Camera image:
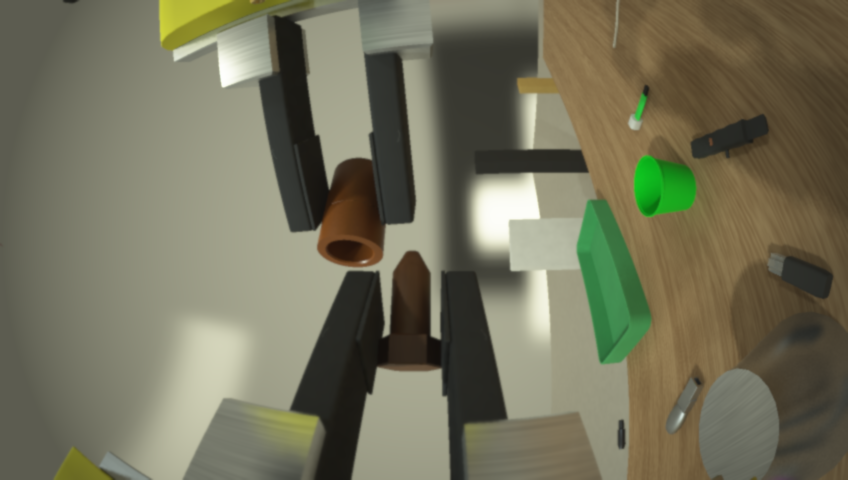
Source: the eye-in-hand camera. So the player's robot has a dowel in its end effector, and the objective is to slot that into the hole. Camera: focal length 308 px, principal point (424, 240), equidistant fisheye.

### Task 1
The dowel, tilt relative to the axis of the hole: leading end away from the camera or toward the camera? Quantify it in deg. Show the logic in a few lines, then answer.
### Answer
If it were straight, the dowel would be seen about 62° from end-on
It's seen about 62° from end-on
Its back end leans 62 - 62 = 0°
Final answer: 0°
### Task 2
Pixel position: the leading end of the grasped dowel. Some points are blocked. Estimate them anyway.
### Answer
(412, 253)
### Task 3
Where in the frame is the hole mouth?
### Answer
(349, 252)
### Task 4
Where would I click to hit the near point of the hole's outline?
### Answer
(348, 240)
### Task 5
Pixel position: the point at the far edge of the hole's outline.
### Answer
(350, 262)
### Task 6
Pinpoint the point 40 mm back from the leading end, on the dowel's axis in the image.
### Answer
(409, 367)
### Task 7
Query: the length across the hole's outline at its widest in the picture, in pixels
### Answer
46 px
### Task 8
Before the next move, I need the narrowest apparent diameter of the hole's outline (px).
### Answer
22 px
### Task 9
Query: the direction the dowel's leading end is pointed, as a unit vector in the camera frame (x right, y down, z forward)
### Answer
[0.01, -0.86, 0.51]
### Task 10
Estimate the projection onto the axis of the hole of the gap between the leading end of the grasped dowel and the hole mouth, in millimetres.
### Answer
0.2 mm
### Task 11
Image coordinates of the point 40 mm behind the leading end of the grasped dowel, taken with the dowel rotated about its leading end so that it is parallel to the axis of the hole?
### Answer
(409, 367)
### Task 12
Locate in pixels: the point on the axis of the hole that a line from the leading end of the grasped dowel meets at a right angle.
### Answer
(349, 252)
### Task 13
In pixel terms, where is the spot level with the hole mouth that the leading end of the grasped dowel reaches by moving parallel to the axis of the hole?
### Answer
(412, 253)
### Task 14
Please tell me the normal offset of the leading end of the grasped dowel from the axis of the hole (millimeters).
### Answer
22.9 mm
